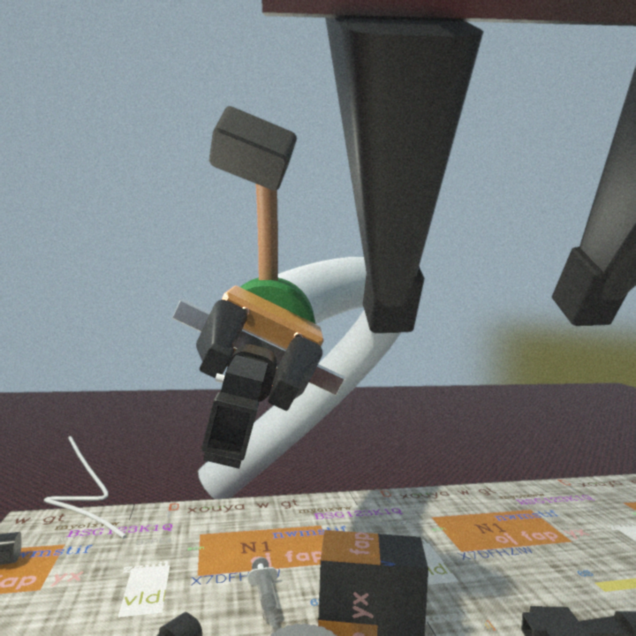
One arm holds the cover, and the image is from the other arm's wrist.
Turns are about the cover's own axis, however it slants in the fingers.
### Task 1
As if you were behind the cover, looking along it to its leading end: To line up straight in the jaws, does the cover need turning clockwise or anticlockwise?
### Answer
Anticlockwise

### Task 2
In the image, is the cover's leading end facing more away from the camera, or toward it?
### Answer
Toward

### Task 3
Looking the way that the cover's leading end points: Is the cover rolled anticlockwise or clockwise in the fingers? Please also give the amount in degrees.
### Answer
11° clockwise

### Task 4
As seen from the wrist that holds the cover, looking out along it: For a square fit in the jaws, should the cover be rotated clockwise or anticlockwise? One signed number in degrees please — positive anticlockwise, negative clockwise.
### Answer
11

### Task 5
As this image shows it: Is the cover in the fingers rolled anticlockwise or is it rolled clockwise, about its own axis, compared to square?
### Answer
Anticlockwise
